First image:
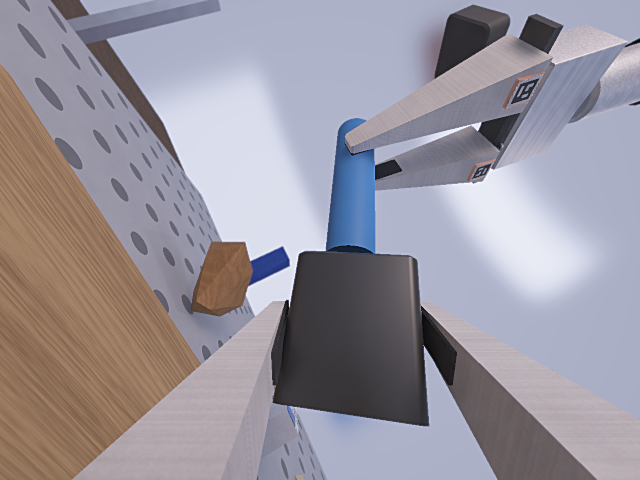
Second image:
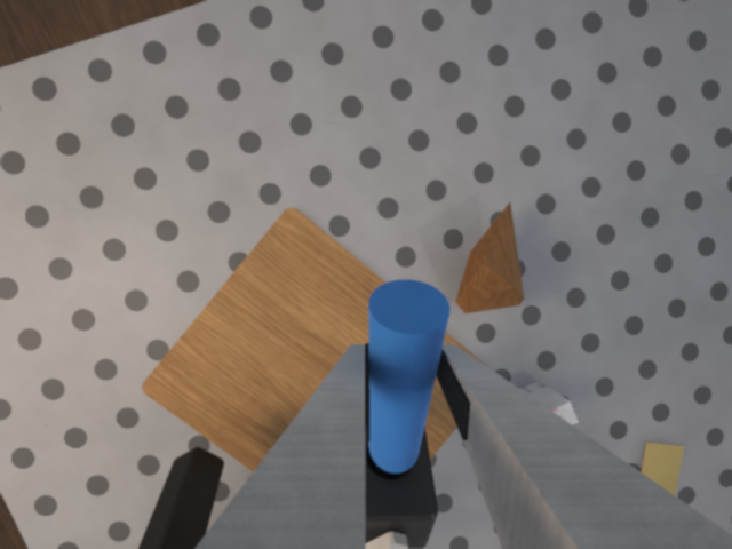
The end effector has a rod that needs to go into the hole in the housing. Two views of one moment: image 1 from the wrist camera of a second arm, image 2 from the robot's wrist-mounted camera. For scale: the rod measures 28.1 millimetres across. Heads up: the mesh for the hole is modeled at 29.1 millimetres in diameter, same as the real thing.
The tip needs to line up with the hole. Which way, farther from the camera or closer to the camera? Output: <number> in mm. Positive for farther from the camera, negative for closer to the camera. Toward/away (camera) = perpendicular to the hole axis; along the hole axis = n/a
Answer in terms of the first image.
-1.9
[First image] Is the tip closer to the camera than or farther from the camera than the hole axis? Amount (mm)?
Farther, 1.9 mm
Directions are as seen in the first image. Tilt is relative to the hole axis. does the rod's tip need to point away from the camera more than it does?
yes
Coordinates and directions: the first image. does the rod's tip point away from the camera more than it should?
no
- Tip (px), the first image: [349, 257]
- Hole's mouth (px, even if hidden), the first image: [347, 269]
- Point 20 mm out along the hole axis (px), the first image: [349, 237]
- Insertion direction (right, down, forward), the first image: [-0.12, 0.87, -0.48]
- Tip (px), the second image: [393, 444]
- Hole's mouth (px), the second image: [390, 449]
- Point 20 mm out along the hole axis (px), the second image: [390, 433]
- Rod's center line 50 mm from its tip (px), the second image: [399, 394]
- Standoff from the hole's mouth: 8.1 mm
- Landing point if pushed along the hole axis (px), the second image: [393, 450]
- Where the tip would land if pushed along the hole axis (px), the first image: [349, 271]
